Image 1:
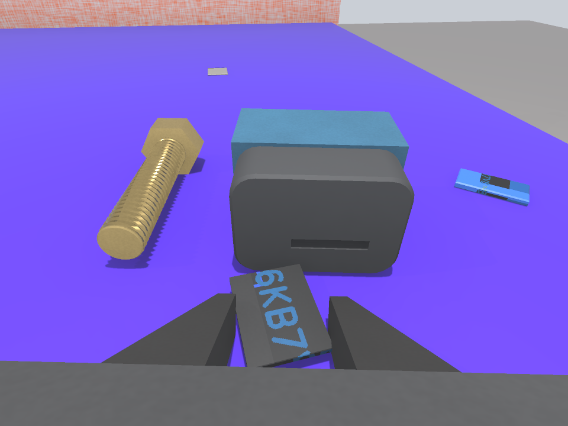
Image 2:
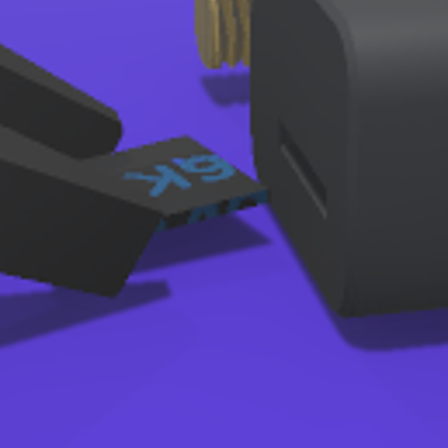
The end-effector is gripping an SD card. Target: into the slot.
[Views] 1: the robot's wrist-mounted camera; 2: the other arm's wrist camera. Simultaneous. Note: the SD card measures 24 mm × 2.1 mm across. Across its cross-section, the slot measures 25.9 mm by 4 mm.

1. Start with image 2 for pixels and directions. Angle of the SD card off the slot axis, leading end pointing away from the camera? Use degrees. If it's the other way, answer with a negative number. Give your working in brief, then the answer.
If it were straight, the SD card would be seen about 79° from end-on
It's seen about 65° from end-on
Its tail end leans 79 - 65 = 14° towards the camera, so its leading end points away from the camera
Answer: 14
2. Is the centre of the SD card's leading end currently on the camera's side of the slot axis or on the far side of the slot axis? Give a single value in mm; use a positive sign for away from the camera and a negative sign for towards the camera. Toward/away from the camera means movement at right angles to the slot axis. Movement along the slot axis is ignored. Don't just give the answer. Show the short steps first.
Image 2: leading end at (227, 167), slot at (301, 166)
Image 1: leading end at (265, 272), slot at (329, 244)
Let g be the gap along the axis, d the offset away from image 2's camera, and s the offset downward in image 2
s ≈ -0.7 mm
In image 2 it looks 10.4 mm out along the axis: 0.98 g + 0.22 d = 10.4
In image 1 it looks -22.6 mm across the axis (right is positive): -0.98 d + 0.2 s = -22.6
Solving: g = 5.5 mm, d = 22.9 mm
Answer: 22.9
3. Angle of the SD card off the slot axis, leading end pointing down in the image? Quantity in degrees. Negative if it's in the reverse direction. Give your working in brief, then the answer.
Leading end at (227, 167)
10 mm back along its center line: (164, 183)
If it were straight, that would be at (157, 173)
The difference has a component of 11.0 px down in the image
At about 7.12 px/mm, that's 11.0 / 7.12 = 1.5 mm
Its tail end leans asin(1.5 / 10) = 9° that way, so its leading end points up in the image
Answer: -9
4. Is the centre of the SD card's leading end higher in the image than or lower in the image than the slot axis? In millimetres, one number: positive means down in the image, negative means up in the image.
-0.7
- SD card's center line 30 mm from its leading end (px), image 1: (290, 353)
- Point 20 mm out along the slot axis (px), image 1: (336, 291)
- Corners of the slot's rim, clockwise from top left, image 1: (291, 239), (369, 241), (367, 250), (290, 248)
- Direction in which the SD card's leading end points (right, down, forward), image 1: [-0.27, -0.62, 0.74]
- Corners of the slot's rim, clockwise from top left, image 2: (279, 118), (326, 189), (325, 218), (279, 145)
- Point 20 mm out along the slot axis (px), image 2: (150, 178)
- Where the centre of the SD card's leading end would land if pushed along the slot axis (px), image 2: (265, 164)
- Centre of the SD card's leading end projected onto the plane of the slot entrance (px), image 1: (265, 260)
